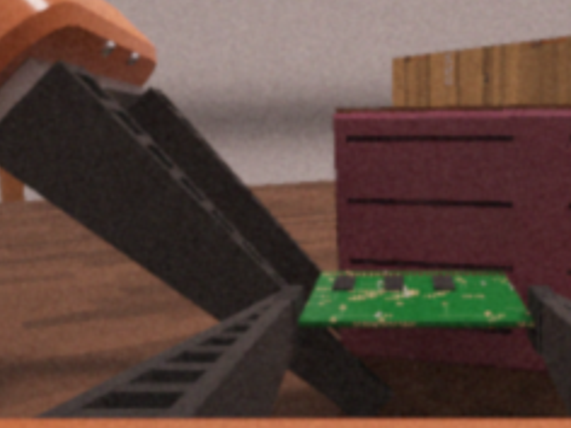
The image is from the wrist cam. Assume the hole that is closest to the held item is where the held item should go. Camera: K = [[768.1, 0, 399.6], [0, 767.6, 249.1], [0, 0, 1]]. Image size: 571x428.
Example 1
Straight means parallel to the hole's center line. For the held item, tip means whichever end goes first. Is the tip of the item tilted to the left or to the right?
The tip is tilted to the left.
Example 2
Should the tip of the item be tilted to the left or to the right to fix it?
The tip should be tilted to the right.
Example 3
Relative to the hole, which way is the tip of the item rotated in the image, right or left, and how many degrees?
Left, 19 degrees
